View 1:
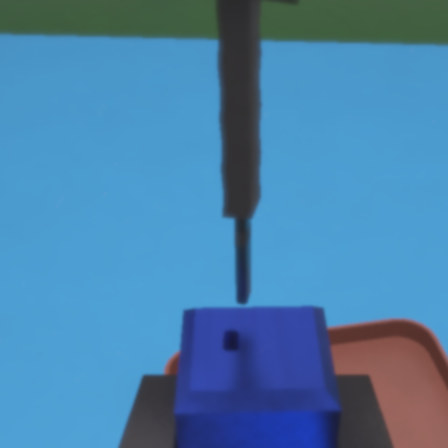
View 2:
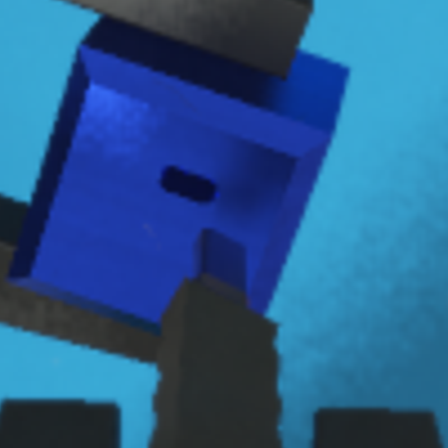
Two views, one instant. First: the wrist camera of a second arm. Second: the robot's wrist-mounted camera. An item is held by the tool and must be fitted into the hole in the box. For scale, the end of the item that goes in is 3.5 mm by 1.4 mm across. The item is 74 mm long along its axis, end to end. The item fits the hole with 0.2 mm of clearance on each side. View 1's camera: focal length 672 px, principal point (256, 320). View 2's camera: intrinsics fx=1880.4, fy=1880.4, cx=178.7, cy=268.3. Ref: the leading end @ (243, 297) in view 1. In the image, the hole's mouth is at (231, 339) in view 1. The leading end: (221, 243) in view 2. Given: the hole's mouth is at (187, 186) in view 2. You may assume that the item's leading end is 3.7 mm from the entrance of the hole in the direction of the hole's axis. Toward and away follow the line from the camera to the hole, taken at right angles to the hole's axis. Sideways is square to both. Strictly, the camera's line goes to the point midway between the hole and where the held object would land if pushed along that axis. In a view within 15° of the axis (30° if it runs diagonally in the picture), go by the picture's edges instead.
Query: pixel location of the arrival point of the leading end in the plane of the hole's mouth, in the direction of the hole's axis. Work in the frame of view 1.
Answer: (244, 321)

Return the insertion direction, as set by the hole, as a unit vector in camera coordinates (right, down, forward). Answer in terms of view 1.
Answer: [0.00, 0.77, 0.64]

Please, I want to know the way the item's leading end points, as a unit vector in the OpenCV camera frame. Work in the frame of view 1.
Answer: [0.00, 0.84, 0.54]

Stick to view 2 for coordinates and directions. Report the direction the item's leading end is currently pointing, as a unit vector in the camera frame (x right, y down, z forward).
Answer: [0.03, -0.41, 0.91]

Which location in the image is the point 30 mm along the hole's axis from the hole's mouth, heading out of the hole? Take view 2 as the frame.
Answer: (105, 371)

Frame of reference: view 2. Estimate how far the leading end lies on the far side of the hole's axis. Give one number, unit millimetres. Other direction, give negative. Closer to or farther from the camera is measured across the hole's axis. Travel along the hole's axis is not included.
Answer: 1.4

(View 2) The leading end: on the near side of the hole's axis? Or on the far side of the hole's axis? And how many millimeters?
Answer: Far side, 1.4 mm

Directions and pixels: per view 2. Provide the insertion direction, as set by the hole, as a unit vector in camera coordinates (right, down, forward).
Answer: [0.15, -0.37, 0.92]

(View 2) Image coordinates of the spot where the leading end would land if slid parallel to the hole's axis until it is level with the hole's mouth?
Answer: (228, 224)

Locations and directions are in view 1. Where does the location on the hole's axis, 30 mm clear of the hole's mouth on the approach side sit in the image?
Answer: (224, 97)

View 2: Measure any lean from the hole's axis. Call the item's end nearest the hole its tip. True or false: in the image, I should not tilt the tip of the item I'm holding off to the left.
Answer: True

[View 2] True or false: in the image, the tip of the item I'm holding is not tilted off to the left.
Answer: False

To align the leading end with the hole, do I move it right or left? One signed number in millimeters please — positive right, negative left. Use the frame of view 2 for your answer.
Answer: -3.6

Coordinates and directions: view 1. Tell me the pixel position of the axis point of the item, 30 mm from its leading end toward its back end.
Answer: (239, 34)

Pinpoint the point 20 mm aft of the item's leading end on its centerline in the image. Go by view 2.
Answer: (217, 382)

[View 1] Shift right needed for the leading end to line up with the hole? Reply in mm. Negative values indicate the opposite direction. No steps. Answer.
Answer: -1.6

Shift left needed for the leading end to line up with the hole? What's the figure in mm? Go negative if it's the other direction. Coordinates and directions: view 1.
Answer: 1.6

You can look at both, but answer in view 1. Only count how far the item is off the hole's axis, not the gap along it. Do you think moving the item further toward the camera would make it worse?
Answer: No

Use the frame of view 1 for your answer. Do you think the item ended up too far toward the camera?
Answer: No
